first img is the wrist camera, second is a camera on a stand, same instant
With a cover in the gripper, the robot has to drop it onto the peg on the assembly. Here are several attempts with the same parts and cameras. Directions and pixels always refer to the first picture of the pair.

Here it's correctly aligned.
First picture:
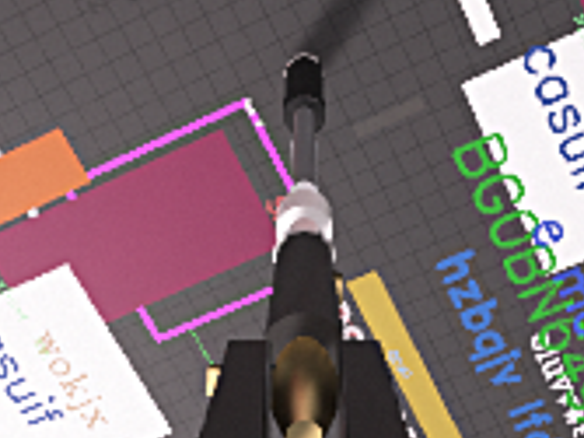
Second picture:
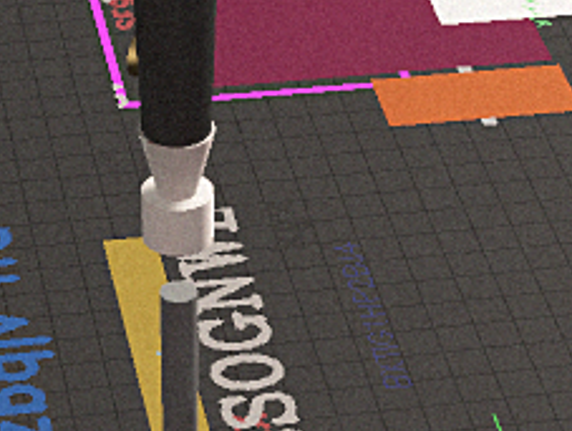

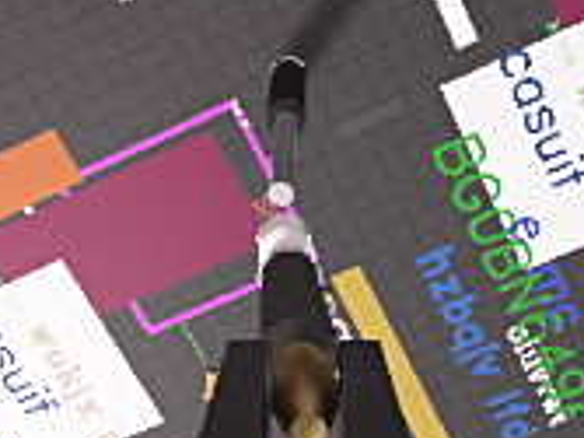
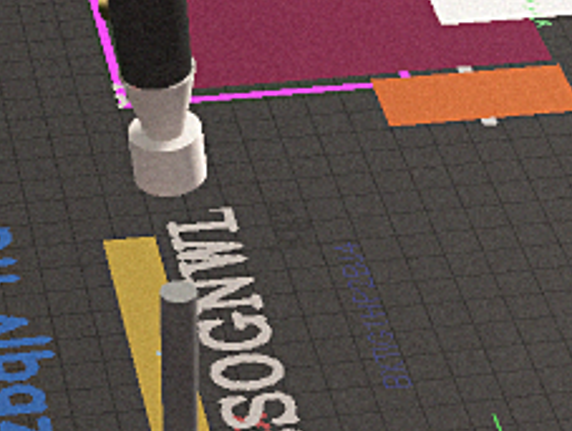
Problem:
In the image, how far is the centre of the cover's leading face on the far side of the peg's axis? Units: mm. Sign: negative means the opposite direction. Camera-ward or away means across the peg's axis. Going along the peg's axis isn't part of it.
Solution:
0.8

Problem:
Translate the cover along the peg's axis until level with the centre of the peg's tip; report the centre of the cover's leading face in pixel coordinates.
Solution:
[286, 197]

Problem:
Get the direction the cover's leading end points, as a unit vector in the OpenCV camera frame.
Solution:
[-0.07, -0.19, 0.98]

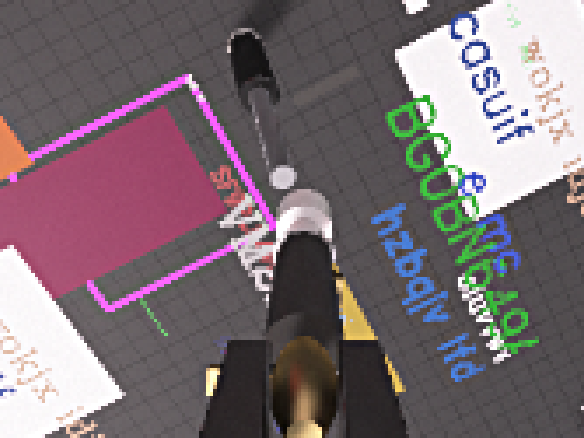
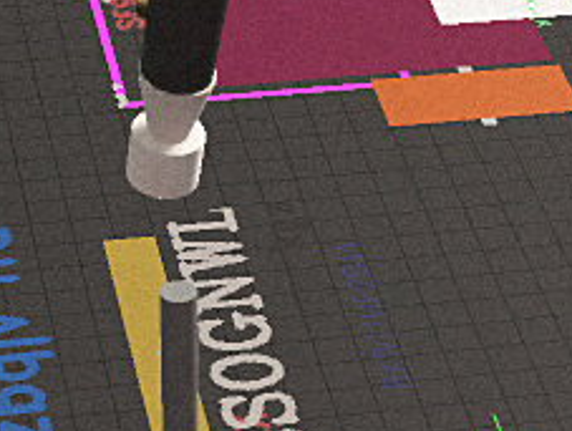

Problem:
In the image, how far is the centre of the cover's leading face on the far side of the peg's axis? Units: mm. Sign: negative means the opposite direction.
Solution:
-2.7

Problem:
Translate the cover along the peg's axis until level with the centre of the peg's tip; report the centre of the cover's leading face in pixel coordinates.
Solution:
[289, 166]

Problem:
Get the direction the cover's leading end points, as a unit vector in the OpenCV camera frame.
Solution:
[0.00, -0.28, 0.96]

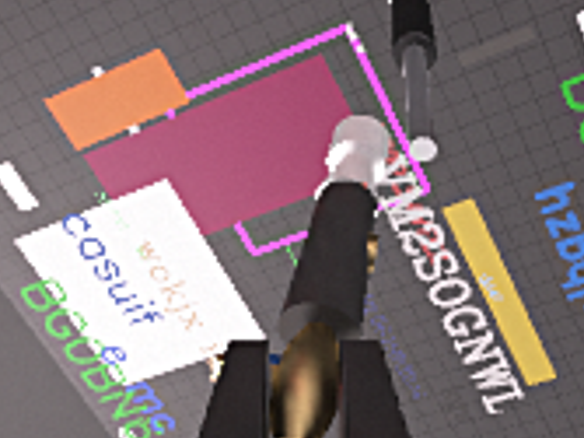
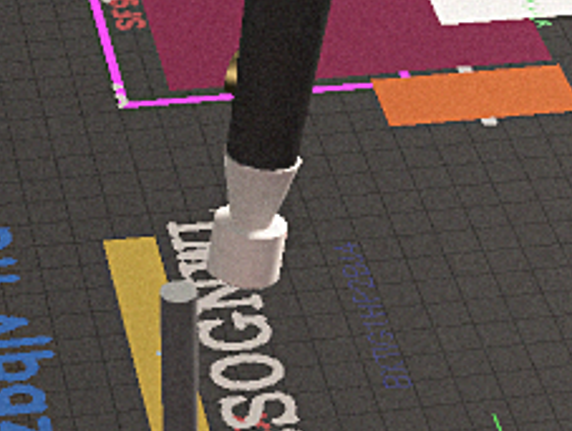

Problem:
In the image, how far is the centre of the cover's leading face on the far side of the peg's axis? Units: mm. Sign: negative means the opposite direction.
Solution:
-10.6

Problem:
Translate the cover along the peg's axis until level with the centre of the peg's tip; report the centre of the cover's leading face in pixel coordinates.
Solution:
[363, 110]

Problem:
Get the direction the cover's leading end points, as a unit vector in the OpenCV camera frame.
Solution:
[0.19, -0.55, 0.81]

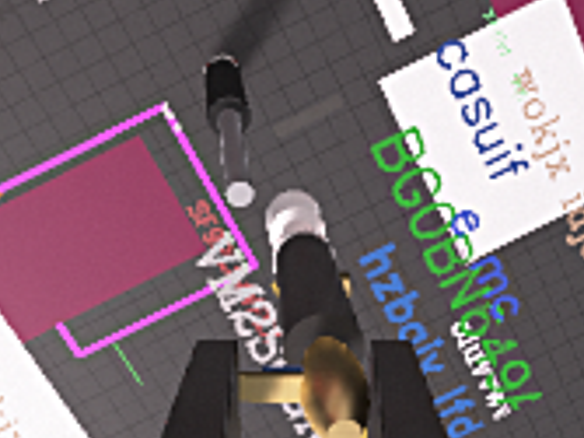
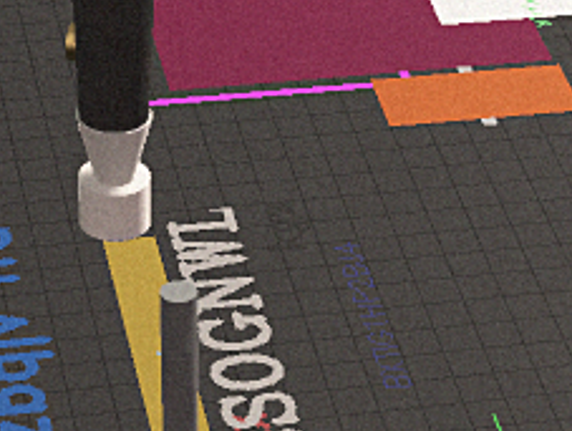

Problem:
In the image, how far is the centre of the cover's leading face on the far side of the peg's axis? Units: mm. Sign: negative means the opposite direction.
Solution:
3.0

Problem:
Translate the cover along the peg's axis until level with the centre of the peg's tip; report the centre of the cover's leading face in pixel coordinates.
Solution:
[287, 195]

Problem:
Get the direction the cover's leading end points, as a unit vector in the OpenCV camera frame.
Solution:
[-0.11, -0.28, 0.95]
